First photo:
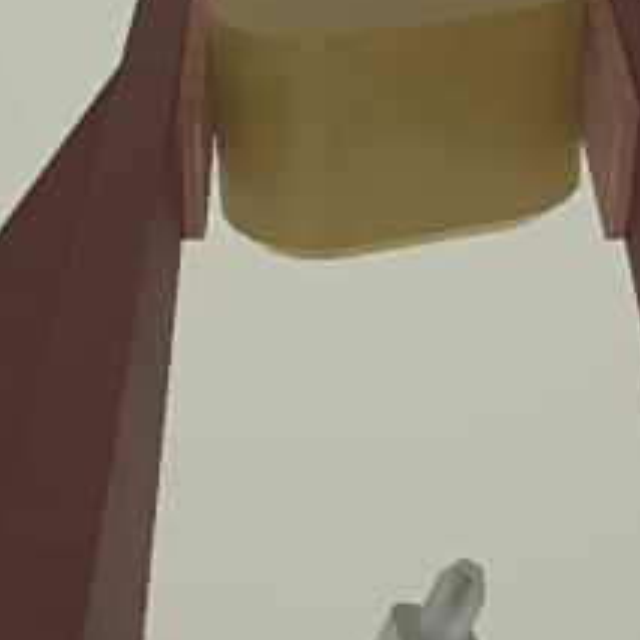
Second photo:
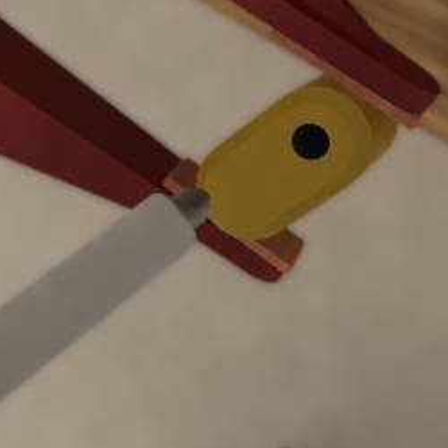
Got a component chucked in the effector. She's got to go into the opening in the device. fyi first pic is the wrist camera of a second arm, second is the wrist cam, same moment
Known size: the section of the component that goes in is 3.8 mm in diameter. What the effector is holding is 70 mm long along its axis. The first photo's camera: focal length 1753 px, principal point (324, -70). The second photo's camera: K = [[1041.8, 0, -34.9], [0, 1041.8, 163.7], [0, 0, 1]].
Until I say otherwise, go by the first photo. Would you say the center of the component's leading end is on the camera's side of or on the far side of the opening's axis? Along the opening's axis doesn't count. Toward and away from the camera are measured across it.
camera's side
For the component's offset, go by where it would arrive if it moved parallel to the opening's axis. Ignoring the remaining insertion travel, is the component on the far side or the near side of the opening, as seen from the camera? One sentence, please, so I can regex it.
It is on the near side.
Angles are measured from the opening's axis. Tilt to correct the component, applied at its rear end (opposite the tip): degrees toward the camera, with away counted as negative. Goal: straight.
-6.5°
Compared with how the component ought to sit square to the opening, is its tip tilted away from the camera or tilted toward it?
Away from the camera
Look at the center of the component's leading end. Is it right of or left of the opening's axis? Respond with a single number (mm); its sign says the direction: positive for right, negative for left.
-1
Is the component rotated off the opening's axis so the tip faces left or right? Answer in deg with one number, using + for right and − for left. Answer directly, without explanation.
23.2
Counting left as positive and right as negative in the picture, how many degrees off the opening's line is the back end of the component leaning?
23.2°
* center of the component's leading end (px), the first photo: (470, 568)
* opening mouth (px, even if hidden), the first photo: (482, 195)
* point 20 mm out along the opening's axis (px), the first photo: (484, 445)
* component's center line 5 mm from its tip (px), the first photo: (443, 624)
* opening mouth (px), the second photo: (310, 141)
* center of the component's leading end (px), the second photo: (202, 197)
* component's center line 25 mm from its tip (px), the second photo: (26, 333)
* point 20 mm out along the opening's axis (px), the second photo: (256, 181)
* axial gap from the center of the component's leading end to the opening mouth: 29 mm
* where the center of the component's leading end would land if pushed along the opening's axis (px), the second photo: (289, 138)
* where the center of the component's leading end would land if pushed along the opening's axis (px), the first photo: (467, 212)
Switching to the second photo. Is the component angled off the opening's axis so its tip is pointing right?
yes
